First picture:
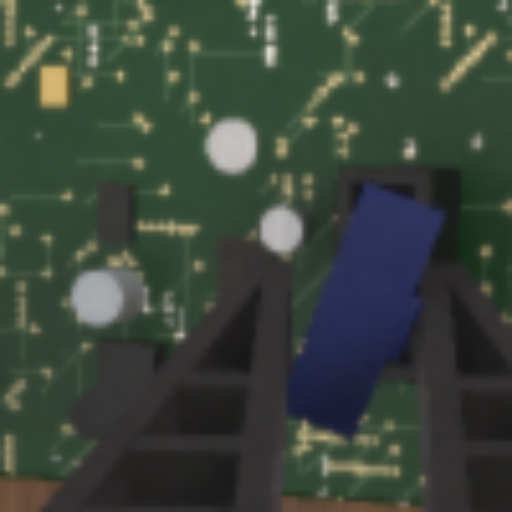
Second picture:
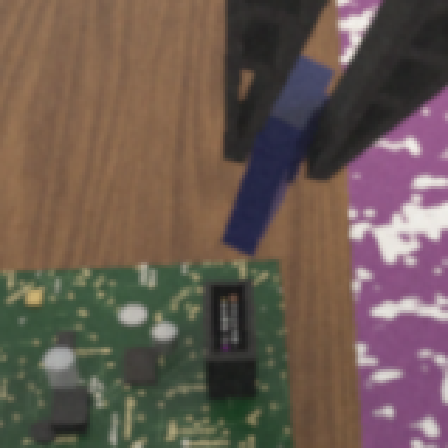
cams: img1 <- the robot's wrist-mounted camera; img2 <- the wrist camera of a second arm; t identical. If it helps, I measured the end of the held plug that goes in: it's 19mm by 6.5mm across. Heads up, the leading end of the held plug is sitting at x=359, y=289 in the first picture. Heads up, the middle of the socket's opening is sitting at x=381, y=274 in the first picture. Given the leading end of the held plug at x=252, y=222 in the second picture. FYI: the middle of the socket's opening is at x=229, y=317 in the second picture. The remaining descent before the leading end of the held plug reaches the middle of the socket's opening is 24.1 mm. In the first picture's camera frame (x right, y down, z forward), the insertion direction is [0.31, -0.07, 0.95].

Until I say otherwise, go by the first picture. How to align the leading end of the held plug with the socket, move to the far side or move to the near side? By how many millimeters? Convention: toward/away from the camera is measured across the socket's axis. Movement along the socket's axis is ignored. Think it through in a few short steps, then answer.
The first picture: leading end at x=359, y=289, socket at x=381, y=274
The second picture: leading end at x=252, y=222, socket at x=229, y=317
Let g be the gap along the axis, d the offset away from the first picture's camera, and s the offset downward in the first picture
s ≈ 1.1 mm
In the first picture it looks 2.3 mm out along the axis: 0.3 g + 0.95 d - 0.01 s = 2.3
In the second picture it looks 17.2 mm out along the axis: 0.71 g - 0.13 d - 0.69 s = 17.2
Solving: g = 24.3 mm, d = -5.3 mm
=> Far side, 5.3 mm
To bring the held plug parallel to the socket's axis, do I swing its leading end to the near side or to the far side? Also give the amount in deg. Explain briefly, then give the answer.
Leading end at x=359, y=289
20 mm back along its center line: x=359, y=305
If it were straight, that would be at x=290, y=301
The difference has a component of 64.4 px to the near side
At about 10.86 px/mm, that's 64.4 / 10.86 = 5.9 mm
Its rear end leans asin(5.9 / 20) = 17° that way, so its leading end points to the far side
=> Near side, 17°
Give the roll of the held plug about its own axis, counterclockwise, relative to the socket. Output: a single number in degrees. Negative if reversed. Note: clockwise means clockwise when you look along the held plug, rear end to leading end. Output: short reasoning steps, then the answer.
Across its leading end, its midline runs from x=328, y=276 to x=390, y=301
Matched to the socket, that would run from x=325, y=288 to x=393, y=289
So it's rolled about 21° clockwise
=> -21
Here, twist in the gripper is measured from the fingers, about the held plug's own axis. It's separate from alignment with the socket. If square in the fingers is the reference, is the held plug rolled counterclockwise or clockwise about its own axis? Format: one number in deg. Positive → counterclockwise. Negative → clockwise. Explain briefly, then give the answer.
Across its leading end, its midline runs from x=328, y=276 to x=390, y=301
Square in the fingers, that would run from x=325, y=288 to x=393, y=289
So it's rolled about 21° clockwise
=> -21
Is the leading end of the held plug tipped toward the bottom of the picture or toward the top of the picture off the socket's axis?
Up
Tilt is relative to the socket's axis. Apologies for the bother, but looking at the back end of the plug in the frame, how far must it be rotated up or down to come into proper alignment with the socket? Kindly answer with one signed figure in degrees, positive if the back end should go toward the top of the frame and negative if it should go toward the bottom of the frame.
+4°
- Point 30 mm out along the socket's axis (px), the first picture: x=288, y=290
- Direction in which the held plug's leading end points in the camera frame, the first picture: [0.01, -0.08, 1.00]
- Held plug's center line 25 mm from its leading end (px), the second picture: x=294, y=106
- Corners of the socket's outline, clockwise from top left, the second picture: x=211, y=285, x=245, y=283, x=248, y=351, x=212, y=353
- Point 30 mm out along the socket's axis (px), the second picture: x=222, y=197
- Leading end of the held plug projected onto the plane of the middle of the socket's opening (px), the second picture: x=254, y=316
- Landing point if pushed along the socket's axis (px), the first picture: x=427, y=276
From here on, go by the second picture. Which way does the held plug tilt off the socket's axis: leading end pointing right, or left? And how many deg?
Left, 18°
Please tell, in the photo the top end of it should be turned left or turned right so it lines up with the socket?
left
